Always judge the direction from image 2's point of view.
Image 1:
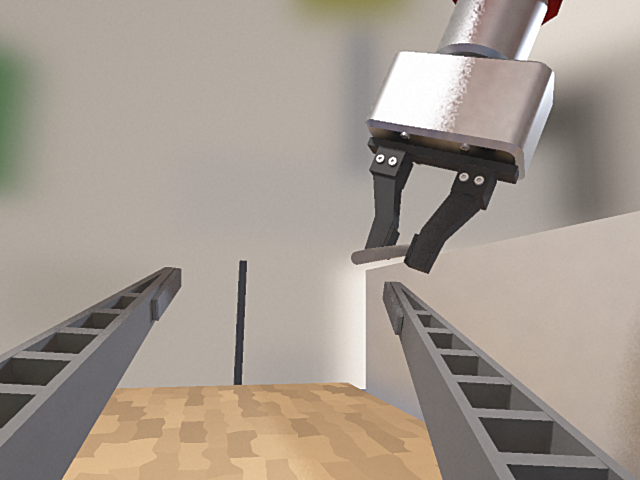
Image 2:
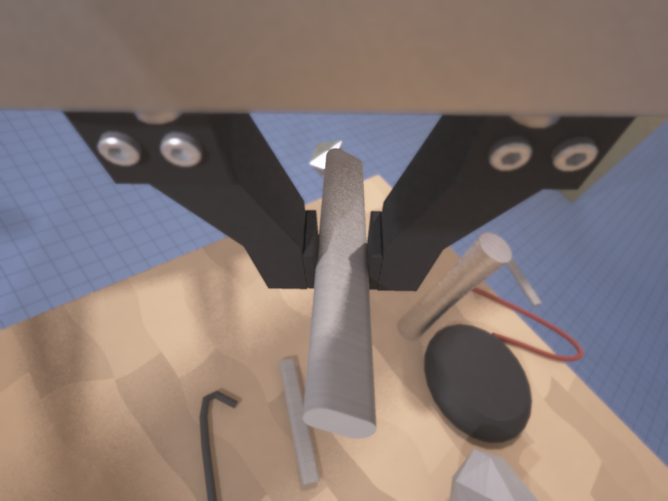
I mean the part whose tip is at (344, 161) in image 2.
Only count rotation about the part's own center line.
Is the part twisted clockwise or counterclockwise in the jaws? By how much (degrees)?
clockwise, 29.6 degrees
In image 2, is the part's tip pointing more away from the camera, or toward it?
away
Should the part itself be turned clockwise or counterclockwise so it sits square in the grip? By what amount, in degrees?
counterclockwise, 29.6 degrees
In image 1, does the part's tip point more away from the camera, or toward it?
toward
